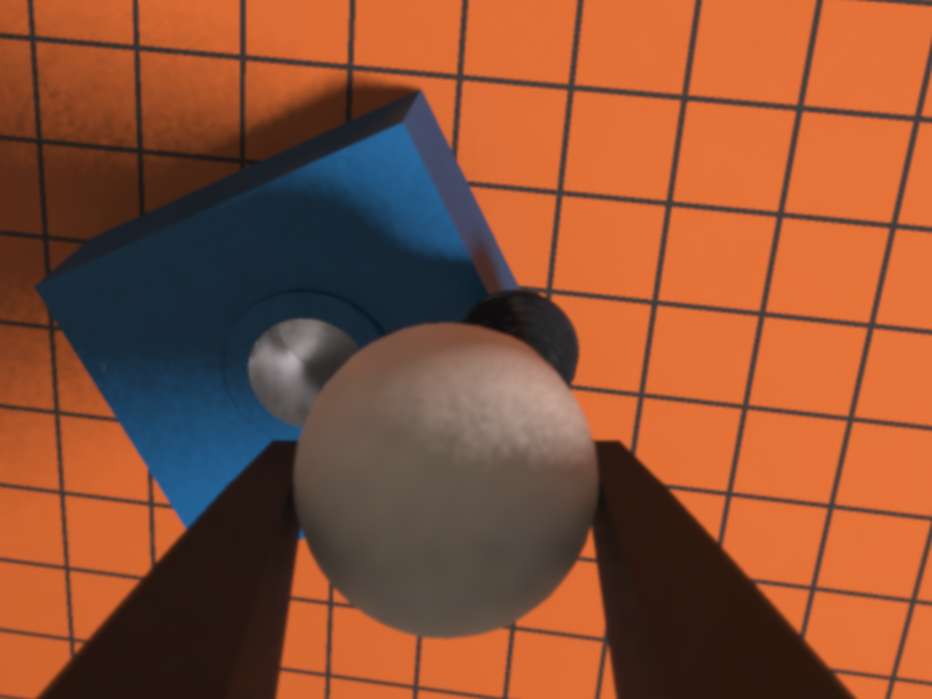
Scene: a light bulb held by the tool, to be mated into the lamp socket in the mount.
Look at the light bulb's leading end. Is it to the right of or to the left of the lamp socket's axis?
right

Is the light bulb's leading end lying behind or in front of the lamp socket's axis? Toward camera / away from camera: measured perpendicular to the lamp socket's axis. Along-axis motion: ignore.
in front

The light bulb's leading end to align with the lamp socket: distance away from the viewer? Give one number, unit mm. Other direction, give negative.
18.4

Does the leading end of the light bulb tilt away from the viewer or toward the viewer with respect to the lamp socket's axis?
away

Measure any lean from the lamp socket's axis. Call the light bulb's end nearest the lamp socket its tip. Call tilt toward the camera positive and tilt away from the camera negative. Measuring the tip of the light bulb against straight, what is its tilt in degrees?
-2°
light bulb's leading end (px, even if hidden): [521, 344]
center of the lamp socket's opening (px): [308, 375]
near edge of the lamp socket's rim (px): [322, 321]
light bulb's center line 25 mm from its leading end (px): [474, 426]
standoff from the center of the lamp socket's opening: 6.8 mm
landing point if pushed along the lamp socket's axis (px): [523, 322]
